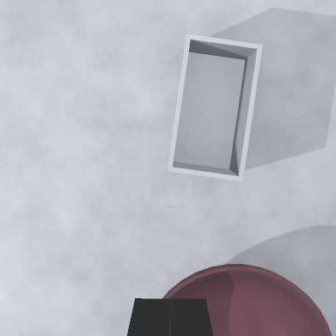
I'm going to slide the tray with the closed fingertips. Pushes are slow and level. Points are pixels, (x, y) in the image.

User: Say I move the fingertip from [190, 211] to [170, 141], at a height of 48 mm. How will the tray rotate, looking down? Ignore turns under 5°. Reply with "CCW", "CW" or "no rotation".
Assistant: CW
